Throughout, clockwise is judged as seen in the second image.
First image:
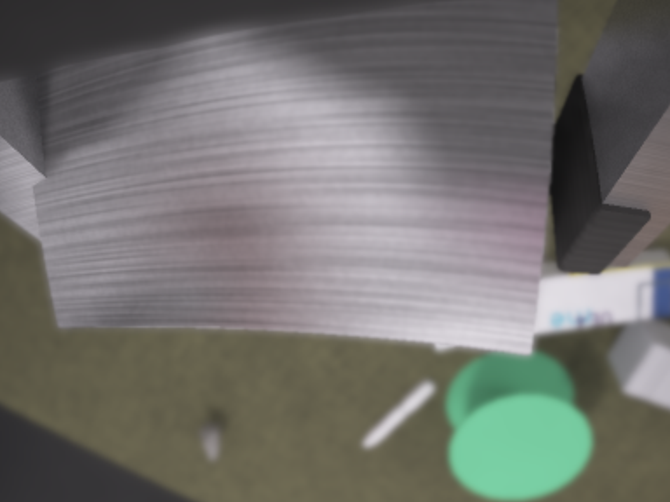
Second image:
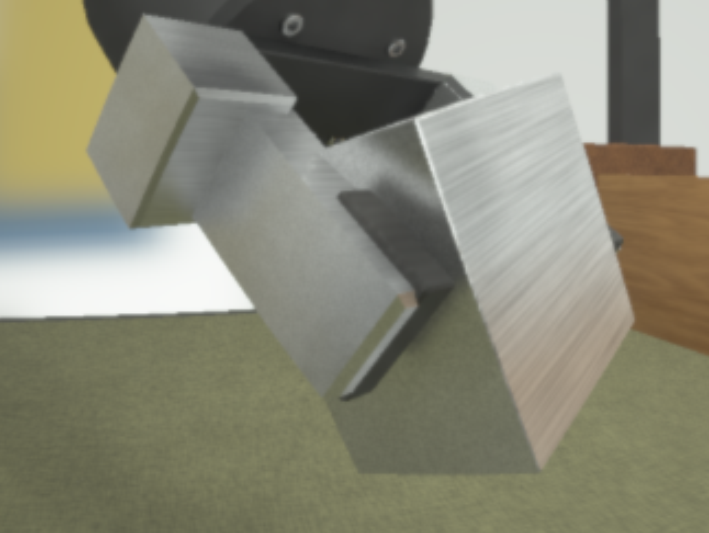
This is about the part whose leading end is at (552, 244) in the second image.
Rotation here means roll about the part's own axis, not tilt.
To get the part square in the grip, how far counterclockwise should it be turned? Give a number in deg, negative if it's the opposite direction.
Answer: -14.5
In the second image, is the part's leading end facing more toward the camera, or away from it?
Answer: toward
